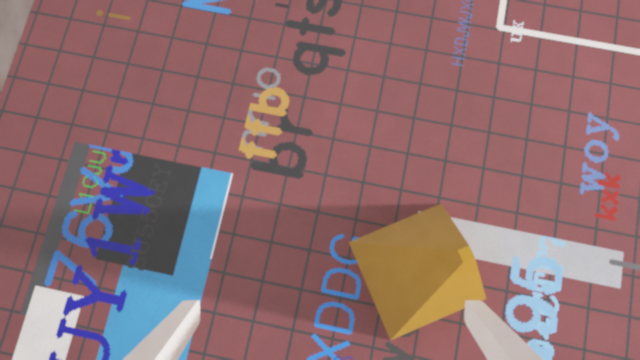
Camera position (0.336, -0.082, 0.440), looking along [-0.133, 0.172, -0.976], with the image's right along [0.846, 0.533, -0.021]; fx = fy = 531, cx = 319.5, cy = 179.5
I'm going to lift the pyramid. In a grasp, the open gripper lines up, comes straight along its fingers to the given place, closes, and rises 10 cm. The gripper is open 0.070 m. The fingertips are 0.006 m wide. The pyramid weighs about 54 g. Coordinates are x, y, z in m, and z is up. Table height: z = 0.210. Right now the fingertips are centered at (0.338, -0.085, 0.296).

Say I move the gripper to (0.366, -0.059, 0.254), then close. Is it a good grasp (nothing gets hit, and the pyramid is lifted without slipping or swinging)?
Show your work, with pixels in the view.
Open fingertips: (339, 285) and (544, 285)
Their height above the table: 0.044 m
Way in: clear.
The fingers overlap it by 0.015 m from their tips.
Width at the pads: 0.024 m
Once gripped, the pads press on it about 20° from head-on.
Weight: about 54 g
Center of mass: (426, 267)
The pads can hold that.
Answer: Yes
